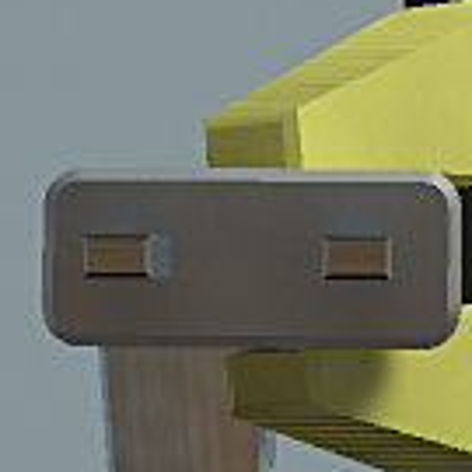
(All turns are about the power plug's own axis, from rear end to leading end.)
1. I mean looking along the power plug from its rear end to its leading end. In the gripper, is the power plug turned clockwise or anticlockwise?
anticlockwise

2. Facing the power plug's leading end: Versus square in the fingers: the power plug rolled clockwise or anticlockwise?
clockwise

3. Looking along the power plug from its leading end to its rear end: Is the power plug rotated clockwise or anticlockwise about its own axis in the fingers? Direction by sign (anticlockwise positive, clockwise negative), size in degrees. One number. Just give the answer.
-5.8

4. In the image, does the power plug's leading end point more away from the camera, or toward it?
toward

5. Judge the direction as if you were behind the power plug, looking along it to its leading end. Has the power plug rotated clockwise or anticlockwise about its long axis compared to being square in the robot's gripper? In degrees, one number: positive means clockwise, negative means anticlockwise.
-5.8
